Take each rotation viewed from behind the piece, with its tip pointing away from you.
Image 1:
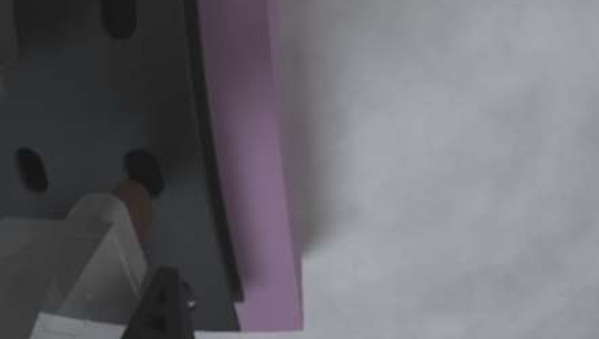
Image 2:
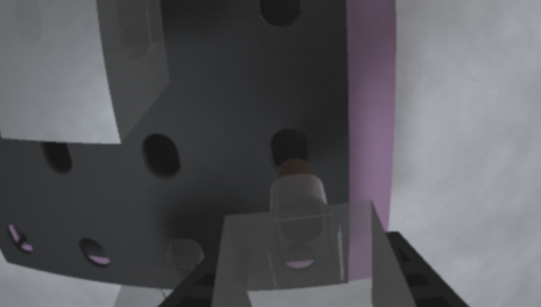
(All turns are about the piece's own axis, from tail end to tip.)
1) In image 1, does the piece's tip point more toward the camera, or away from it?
Away
